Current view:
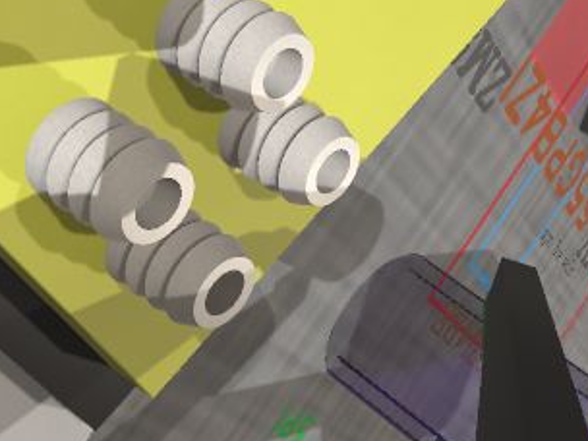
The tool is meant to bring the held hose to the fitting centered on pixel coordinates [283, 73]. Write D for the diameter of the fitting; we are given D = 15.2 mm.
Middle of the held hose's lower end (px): (377, 316)
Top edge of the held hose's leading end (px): (420, 254)
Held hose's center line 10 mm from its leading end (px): (432, 356)
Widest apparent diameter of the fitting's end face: 86 px
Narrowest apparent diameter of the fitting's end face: 53 px
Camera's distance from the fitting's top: 17.6 cm
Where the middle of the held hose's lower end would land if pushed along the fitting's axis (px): (247, 232)

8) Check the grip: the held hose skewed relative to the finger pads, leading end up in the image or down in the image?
Up

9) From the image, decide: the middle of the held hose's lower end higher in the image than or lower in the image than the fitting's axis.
Lower

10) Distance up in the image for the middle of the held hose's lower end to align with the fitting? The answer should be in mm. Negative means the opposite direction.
22

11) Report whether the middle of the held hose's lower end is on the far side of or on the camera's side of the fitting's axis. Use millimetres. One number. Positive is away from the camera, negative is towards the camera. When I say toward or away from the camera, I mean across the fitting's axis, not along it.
12

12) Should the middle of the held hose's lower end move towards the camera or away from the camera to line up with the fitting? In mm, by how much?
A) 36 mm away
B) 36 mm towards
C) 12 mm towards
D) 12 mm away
C

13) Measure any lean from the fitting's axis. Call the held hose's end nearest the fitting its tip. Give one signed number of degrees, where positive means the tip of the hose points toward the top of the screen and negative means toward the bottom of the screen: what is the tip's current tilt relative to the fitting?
4

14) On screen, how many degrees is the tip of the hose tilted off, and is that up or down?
4°, up

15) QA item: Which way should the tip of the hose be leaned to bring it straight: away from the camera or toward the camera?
The tip should be leaned 2° away from the camera.

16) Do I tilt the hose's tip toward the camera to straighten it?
No.
